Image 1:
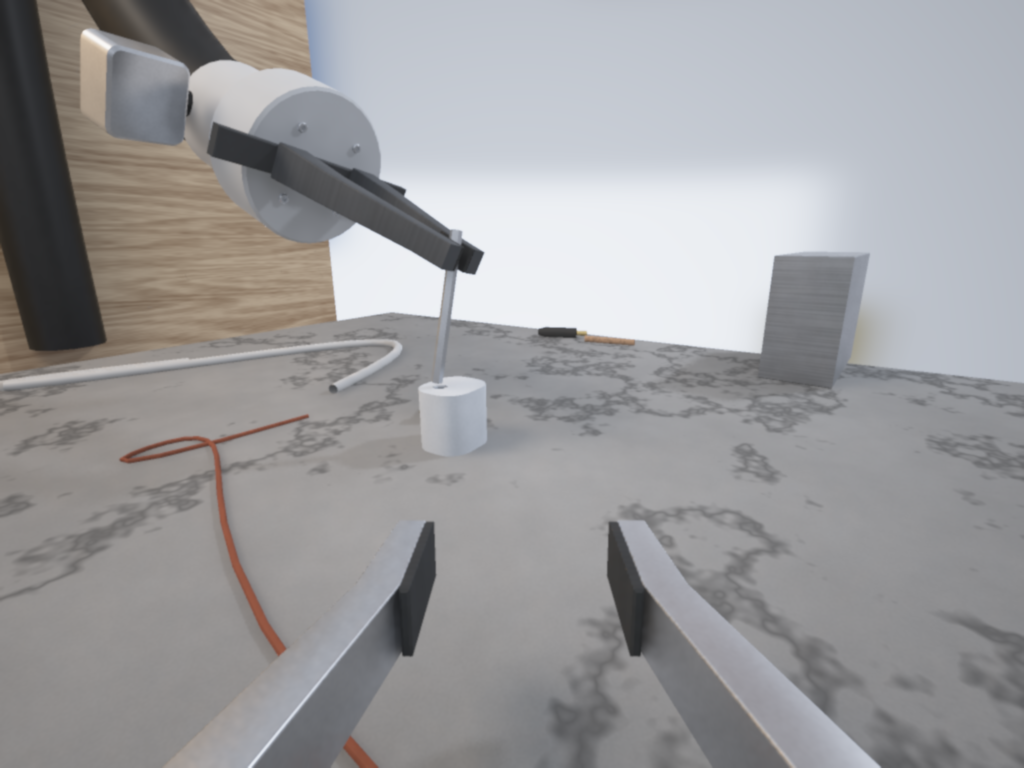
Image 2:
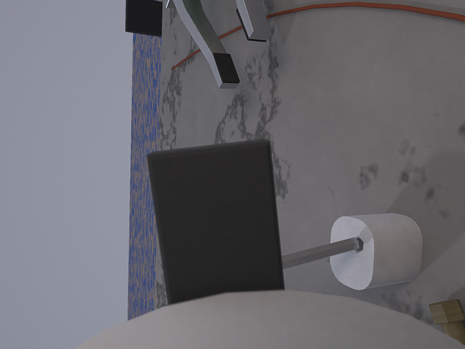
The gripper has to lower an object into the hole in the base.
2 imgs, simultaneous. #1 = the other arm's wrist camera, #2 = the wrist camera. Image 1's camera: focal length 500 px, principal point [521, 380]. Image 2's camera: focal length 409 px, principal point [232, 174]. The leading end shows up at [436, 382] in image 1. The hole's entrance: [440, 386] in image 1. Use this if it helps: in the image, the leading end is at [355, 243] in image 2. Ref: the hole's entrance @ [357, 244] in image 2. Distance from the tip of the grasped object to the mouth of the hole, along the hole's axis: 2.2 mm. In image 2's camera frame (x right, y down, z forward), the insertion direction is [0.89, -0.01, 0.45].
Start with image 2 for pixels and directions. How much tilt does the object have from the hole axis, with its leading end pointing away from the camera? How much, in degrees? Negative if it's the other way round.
-8
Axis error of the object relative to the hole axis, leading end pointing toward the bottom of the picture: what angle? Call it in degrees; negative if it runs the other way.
-7
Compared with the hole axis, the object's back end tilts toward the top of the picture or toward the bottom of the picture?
down
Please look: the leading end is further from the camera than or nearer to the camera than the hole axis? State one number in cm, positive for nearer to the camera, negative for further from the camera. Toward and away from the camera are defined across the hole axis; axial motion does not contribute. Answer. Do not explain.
0.15
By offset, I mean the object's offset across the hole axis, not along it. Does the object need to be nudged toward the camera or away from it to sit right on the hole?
Away from it
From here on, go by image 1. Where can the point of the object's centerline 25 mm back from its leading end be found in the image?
[443, 331]
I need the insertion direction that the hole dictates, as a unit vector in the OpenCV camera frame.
[0.00, 0.96, 0.28]
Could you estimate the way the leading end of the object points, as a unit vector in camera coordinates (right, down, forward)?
[-0.16, 0.97, 0.19]
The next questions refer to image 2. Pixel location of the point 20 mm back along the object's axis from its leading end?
[316, 253]
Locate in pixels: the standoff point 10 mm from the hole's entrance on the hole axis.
[340, 246]
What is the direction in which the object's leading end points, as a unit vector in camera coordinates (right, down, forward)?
[0.92, -0.16, 0.35]
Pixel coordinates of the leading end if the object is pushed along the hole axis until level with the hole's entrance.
[359, 242]
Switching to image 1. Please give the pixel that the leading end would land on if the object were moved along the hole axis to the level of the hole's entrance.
[436, 386]
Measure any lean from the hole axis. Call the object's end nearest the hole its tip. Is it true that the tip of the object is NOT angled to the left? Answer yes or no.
no
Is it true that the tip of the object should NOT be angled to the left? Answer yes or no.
yes
